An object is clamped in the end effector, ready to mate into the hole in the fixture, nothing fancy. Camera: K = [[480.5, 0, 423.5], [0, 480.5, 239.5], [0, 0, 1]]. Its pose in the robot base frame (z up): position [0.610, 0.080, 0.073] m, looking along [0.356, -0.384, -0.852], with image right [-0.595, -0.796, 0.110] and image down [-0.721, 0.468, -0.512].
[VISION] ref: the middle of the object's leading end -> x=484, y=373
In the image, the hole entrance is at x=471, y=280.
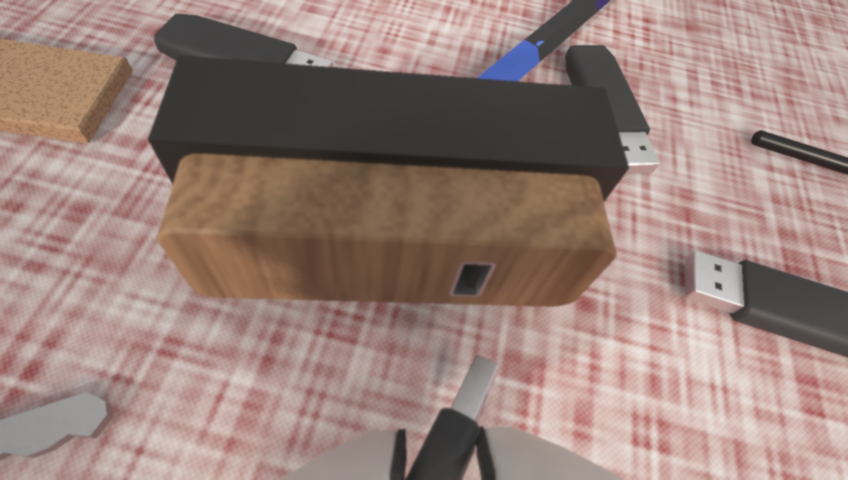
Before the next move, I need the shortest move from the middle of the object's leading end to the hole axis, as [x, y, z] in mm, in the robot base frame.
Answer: [2.8, 4.0, 15.6]
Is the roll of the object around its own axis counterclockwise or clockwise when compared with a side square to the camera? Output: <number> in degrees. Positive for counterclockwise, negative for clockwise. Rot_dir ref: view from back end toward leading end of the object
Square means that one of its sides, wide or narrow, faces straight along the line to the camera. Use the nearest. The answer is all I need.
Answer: +6
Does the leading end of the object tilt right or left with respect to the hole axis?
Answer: Right
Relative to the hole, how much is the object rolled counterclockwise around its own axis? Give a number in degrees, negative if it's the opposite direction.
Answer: +8
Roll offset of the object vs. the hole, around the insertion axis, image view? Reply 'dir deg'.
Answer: ccw 8
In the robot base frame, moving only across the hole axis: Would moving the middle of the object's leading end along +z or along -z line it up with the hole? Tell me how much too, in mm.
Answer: +z, 15.6 mm
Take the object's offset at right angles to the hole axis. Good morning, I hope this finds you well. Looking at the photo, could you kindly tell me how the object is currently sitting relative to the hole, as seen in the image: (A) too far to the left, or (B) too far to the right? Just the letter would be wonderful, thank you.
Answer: B
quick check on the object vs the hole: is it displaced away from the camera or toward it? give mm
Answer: away from the camera, 16.3 mm
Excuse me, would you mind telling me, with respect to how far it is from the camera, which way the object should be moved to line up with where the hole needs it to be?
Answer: Nearer the camera
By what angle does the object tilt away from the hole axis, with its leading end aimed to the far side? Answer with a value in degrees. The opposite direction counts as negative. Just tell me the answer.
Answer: +15
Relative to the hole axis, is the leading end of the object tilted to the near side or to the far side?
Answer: Far side
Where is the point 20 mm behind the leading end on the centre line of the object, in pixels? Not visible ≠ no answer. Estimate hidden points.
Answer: x=438, y=472
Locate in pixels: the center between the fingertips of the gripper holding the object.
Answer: x=441, y=442
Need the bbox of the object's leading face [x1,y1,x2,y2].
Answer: [471, 353, 499, 391]
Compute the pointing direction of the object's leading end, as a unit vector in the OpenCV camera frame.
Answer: [0.46, -0.66, 0.59]
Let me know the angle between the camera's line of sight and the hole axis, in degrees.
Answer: 64°
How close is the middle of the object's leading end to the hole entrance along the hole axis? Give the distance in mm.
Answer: 11.9 mm
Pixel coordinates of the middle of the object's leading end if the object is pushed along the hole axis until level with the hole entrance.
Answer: x=479, y=314
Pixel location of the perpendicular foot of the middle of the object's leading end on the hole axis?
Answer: x=476, y=346
